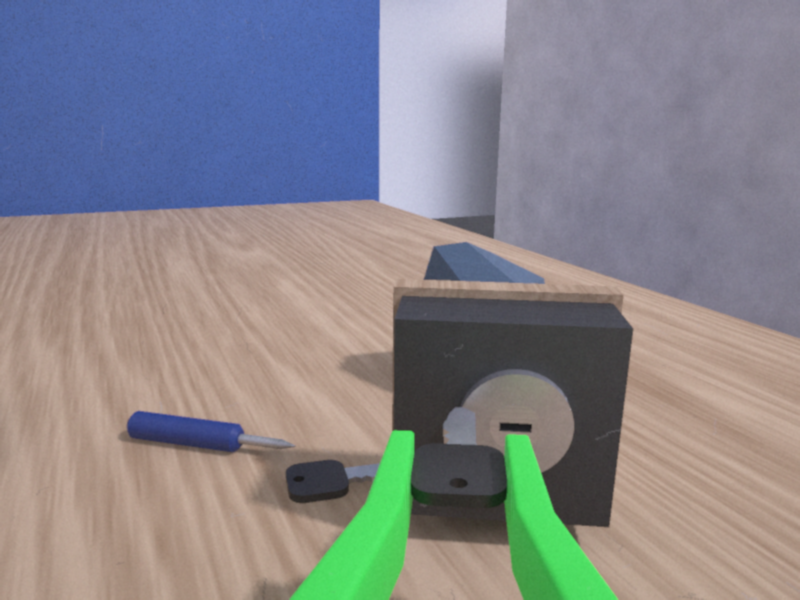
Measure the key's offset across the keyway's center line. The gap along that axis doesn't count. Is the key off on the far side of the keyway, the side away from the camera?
No
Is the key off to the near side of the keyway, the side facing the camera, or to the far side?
near
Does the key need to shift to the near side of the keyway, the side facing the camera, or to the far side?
far
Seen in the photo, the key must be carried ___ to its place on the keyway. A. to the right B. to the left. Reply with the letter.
A
